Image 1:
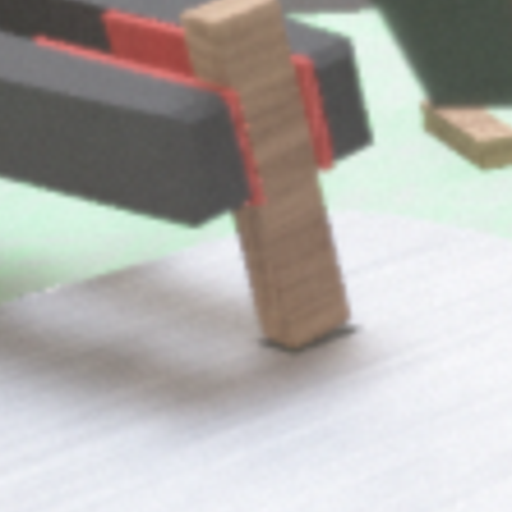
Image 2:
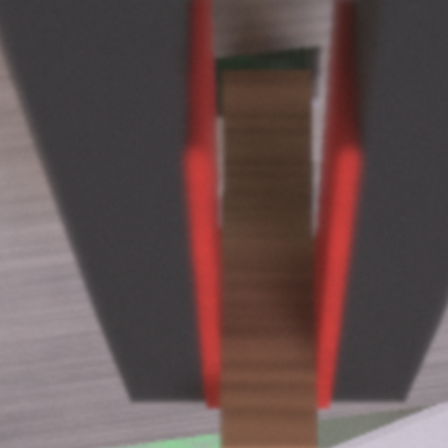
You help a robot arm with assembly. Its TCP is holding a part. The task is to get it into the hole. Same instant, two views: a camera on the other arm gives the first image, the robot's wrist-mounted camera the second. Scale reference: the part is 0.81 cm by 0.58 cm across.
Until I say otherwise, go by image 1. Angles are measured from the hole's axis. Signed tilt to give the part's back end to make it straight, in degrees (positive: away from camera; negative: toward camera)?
+8°

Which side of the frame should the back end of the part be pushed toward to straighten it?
Right

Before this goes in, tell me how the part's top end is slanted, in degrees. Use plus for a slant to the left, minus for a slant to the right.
+5°

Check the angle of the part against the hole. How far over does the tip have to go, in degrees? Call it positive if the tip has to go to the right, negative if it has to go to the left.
-5°
